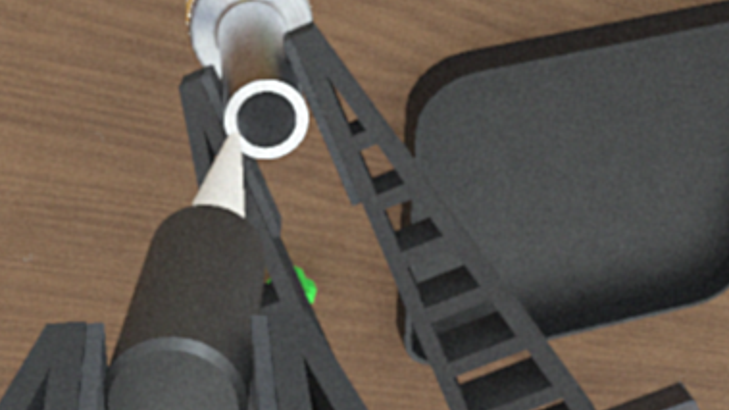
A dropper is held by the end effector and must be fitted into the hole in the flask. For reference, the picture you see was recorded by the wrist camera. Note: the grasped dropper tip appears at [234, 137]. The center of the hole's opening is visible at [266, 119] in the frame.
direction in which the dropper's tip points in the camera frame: [0.05, -0.37, 0.93]
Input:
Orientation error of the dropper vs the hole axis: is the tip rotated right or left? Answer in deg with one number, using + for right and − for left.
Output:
6
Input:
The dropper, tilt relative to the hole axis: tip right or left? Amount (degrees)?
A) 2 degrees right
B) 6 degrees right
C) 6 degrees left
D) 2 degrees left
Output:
B
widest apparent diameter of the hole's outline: 62 px
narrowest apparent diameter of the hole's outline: 58 px
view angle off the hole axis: 21 degrees
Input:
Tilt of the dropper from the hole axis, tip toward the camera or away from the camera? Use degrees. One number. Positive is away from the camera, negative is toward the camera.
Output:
4
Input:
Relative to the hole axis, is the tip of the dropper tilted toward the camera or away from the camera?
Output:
away
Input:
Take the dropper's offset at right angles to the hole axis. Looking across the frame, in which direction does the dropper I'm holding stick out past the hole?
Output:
To the left.
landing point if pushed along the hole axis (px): [232, 119]
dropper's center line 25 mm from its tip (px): [223, 187]
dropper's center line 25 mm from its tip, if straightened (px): [240, 194]
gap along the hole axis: 9 mm
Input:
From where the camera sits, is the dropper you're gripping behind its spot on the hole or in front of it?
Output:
In front
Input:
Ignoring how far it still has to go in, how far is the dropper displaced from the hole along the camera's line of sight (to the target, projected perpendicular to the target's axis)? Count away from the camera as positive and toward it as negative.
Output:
-1 mm
